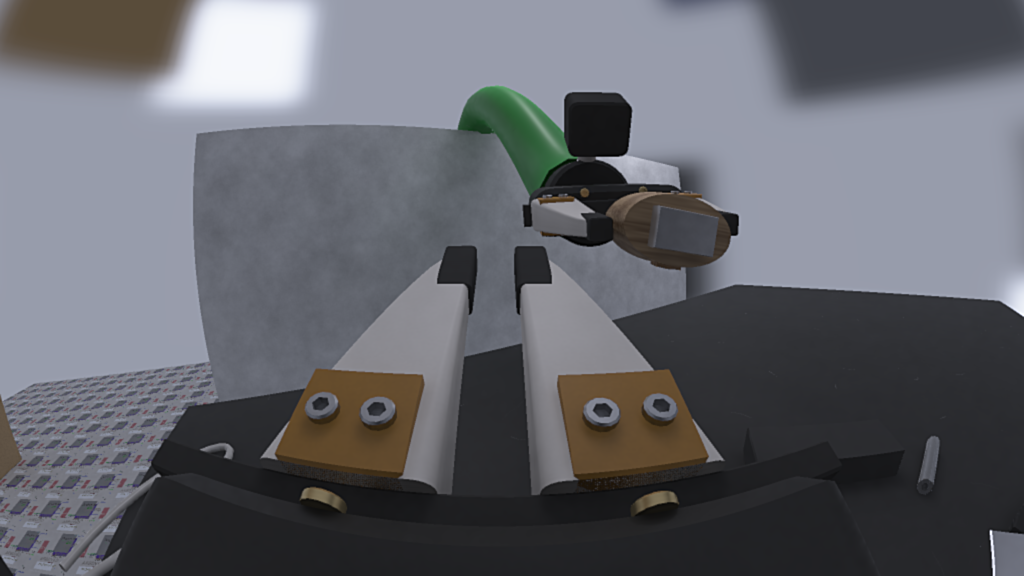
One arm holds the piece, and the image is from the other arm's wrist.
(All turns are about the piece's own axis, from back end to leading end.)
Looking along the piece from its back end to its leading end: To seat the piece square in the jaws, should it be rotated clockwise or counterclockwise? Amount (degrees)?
11 degrees clockwise
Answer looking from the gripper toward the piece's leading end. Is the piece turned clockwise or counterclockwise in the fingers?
counterclockwise
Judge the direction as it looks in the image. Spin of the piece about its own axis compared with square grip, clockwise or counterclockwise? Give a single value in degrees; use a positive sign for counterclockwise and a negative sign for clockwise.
-11
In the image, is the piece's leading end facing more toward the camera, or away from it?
toward
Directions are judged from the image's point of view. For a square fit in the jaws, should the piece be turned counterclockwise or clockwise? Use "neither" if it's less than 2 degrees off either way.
counterclockwise
